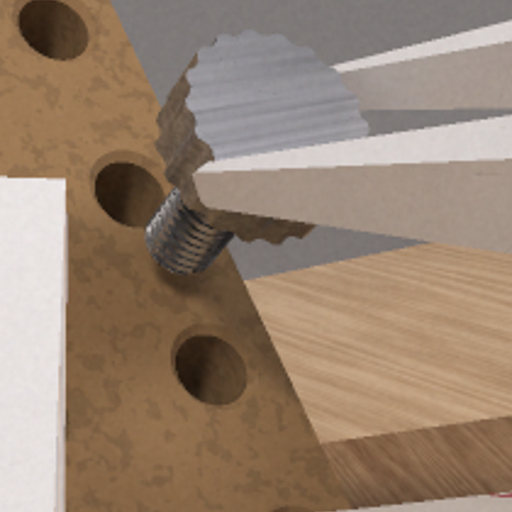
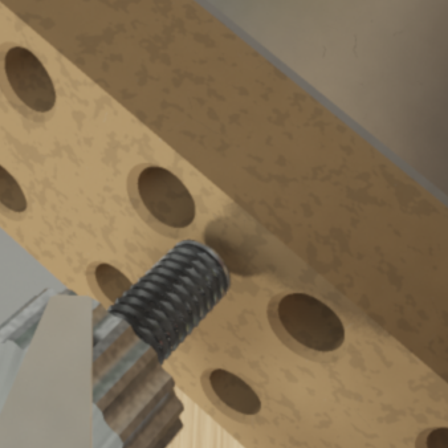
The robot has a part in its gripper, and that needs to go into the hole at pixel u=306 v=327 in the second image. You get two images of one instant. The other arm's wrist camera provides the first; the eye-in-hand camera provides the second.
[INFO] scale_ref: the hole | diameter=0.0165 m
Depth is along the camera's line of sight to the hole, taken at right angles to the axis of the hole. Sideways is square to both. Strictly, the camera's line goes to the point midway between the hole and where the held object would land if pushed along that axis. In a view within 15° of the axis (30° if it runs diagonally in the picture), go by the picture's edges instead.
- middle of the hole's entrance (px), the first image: (215, 366)
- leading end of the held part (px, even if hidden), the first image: (178, 244)
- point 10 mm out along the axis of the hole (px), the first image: (234, 344)
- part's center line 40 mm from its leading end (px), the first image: (259, 141)
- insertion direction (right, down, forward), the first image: [-0.42, 0.41, 0.81]
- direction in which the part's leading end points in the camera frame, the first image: [-0.42, 0.41, 0.81]
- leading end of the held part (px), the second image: (202, 267)
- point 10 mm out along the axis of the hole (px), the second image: (284, 356)
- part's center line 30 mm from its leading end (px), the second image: (117, 354)
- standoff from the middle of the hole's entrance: 6 mm
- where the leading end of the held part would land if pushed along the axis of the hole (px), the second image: (218, 251)
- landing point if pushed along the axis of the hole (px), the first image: (166, 259)

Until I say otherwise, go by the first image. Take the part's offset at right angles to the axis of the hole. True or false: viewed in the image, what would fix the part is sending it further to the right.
True

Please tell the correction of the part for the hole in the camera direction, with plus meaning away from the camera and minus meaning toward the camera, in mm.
-13 mm

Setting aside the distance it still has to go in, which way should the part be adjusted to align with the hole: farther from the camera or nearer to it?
Nearer
